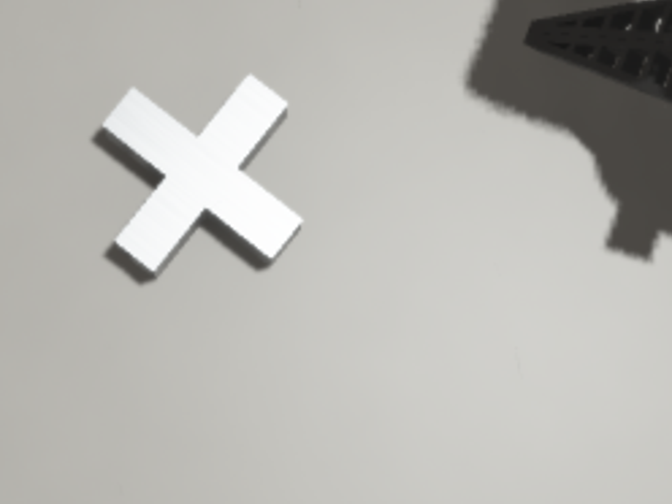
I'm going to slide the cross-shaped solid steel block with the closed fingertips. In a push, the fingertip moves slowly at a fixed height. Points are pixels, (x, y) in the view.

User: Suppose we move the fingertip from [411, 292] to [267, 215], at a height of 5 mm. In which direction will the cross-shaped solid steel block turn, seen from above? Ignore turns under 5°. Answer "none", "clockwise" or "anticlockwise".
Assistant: none
